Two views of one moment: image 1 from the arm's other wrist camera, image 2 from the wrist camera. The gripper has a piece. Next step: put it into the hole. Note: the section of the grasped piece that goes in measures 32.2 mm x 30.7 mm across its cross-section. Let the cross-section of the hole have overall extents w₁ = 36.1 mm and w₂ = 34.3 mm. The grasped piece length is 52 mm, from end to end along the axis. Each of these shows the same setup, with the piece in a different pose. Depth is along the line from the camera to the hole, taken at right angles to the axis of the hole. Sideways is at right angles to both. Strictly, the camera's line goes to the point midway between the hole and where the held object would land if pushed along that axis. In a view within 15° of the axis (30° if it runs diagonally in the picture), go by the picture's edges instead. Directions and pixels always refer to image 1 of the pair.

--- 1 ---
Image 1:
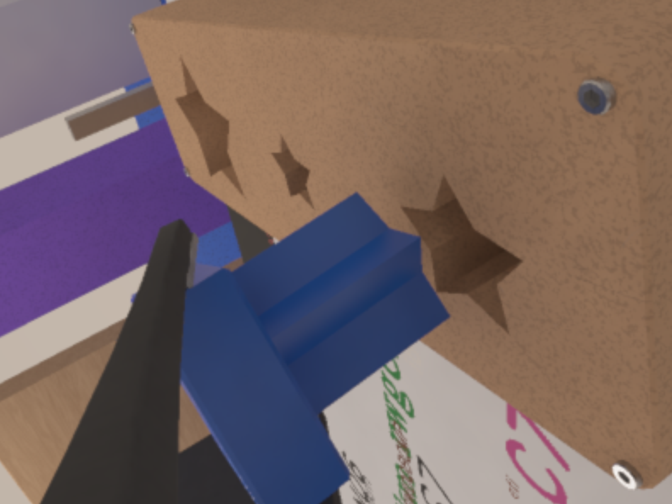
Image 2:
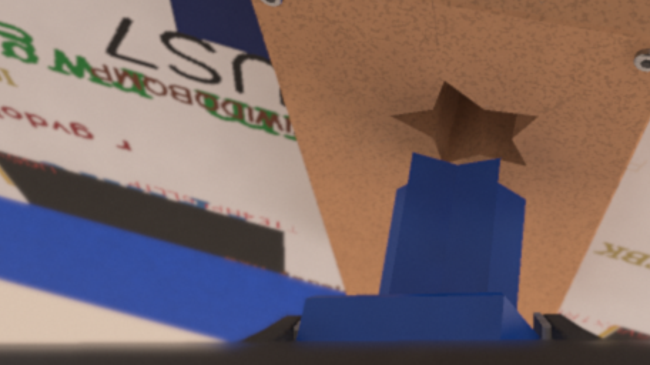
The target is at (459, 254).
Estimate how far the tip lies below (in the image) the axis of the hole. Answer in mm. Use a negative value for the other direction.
-5.9

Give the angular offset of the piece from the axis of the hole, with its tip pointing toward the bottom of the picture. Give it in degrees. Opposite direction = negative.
-4

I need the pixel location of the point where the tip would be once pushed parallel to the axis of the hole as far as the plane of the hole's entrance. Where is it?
(428, 239)

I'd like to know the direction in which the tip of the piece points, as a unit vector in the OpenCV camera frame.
[0.83, -0.51, 0.25]

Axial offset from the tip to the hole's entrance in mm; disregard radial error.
9.2 mm

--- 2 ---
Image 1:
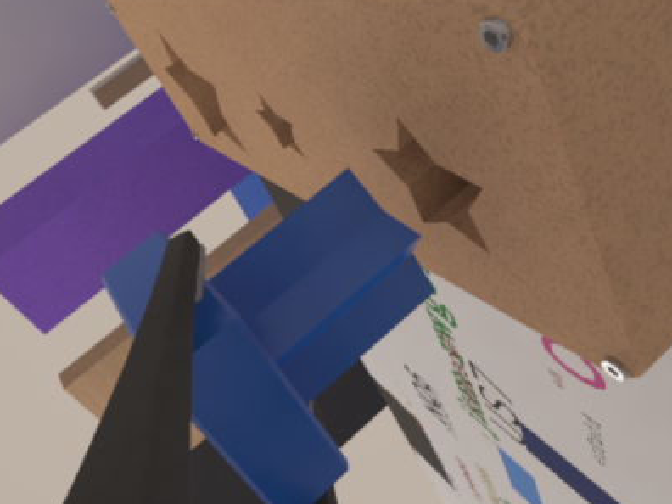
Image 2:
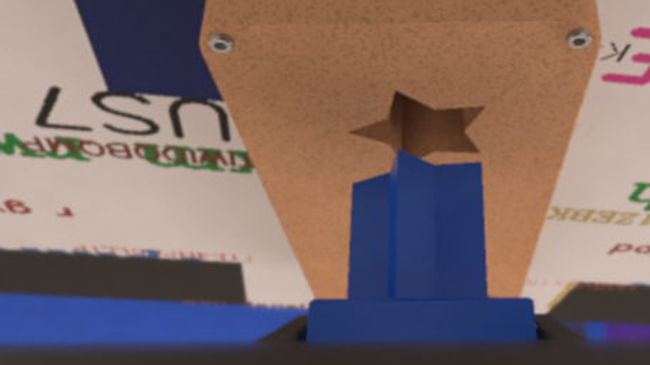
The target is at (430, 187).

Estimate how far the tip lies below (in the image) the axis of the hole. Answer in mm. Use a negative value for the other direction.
0.0

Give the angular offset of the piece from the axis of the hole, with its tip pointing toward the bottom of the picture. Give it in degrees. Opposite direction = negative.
0

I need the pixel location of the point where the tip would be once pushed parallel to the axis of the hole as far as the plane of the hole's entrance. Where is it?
(430, 187)

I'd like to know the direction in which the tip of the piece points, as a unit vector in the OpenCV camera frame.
[0.77, -0.61, 0.18]

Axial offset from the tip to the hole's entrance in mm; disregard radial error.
14.3 mm

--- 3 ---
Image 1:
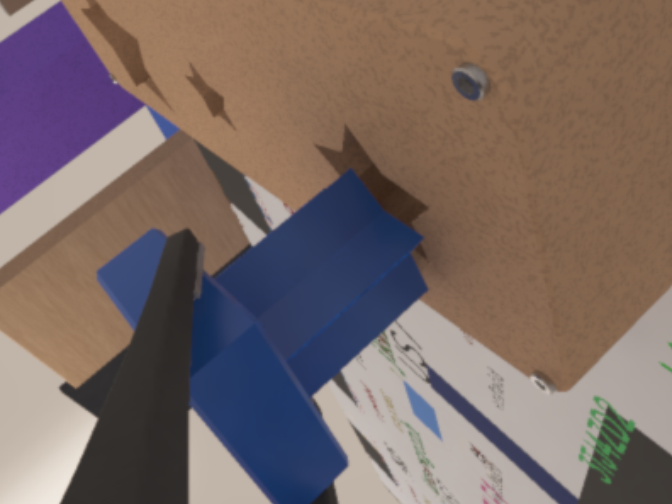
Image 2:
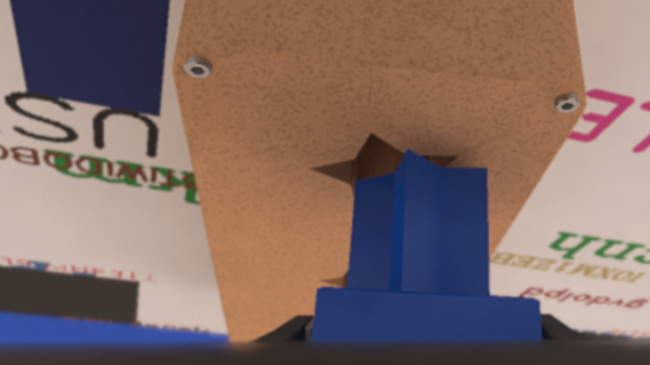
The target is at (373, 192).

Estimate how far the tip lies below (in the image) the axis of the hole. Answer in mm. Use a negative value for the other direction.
6.2

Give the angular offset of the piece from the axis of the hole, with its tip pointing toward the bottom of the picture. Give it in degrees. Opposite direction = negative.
0

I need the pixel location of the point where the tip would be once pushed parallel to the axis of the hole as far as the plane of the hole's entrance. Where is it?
(385, 221)

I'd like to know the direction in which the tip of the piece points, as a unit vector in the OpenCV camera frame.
[0.76, -0.60, 0.23]

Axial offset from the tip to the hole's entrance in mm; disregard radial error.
2.1 mm

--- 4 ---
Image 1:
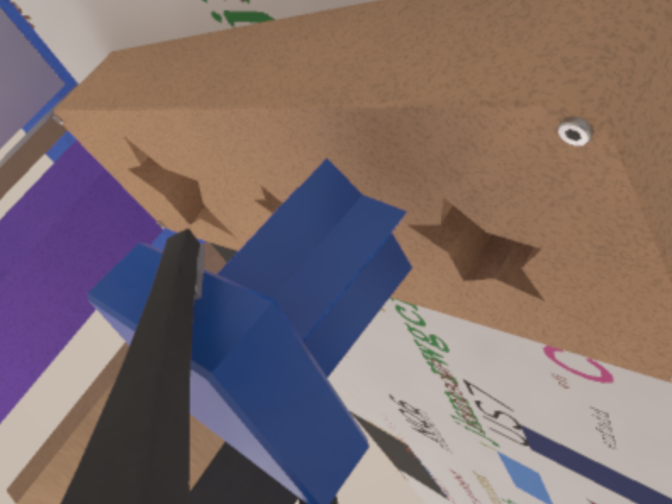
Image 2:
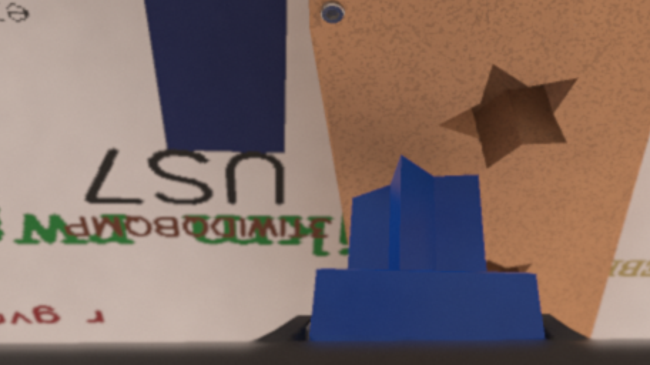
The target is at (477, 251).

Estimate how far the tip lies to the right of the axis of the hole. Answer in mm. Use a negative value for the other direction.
-26.5

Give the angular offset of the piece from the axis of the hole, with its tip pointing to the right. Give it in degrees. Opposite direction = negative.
4

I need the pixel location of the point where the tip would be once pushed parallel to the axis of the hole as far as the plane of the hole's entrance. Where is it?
(386, 173)

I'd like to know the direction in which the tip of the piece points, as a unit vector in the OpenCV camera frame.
[0.64, -0.67, 0.38]

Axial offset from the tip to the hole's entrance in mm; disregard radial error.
12.9 mm

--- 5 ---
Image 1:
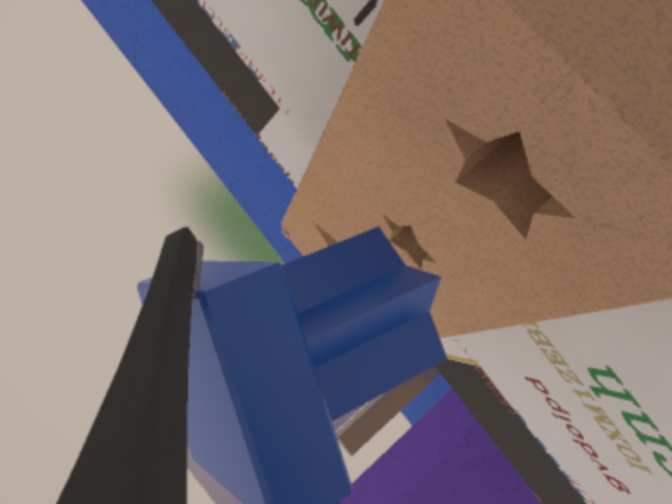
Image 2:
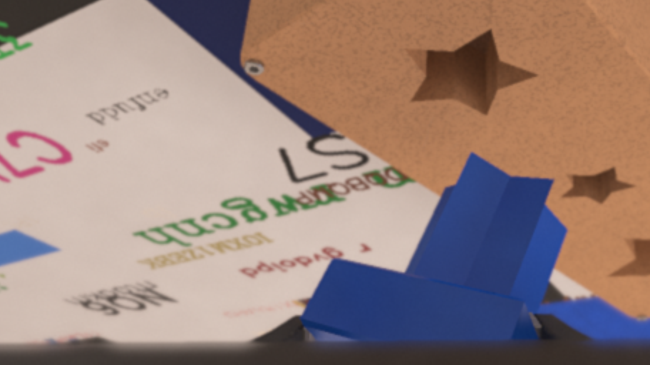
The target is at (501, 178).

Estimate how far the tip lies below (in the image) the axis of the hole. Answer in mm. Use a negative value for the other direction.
4.9

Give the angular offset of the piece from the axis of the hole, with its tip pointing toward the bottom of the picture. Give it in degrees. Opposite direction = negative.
13

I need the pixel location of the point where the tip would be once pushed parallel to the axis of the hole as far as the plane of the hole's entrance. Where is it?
(501, 207)

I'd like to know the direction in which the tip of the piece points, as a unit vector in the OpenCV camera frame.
[0.86, -0.29, 0.42]

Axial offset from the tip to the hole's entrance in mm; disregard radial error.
33.6 mm

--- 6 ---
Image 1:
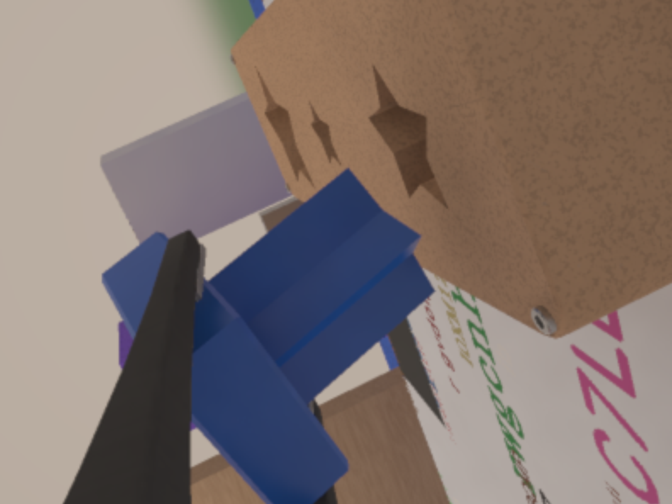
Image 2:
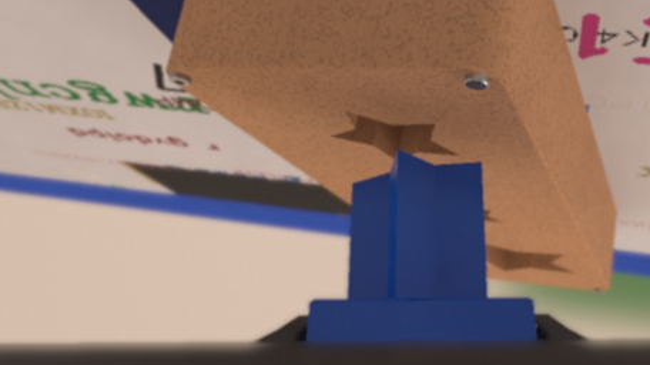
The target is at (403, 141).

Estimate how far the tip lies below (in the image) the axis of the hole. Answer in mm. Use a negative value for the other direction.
15.0

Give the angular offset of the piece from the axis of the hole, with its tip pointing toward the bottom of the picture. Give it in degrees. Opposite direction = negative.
-14

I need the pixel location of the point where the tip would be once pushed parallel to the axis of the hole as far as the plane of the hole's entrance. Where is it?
(440, 201)

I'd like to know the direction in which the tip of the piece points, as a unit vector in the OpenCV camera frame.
[0.77, -0.61, 0.18]

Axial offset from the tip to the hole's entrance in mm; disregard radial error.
14.1 mm
